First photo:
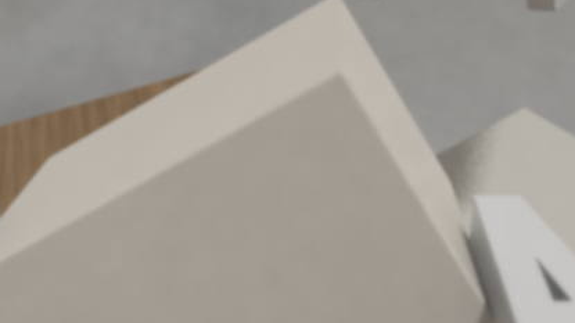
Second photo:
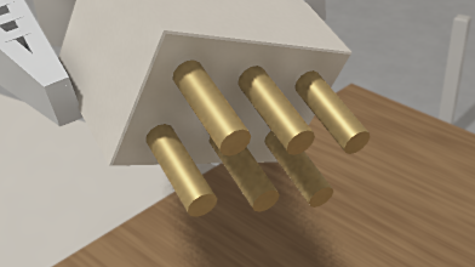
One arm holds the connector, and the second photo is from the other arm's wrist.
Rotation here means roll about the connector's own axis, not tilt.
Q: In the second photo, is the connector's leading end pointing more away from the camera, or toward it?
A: toward

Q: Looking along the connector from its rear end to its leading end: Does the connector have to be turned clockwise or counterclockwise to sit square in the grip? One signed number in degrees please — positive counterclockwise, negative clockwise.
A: -30
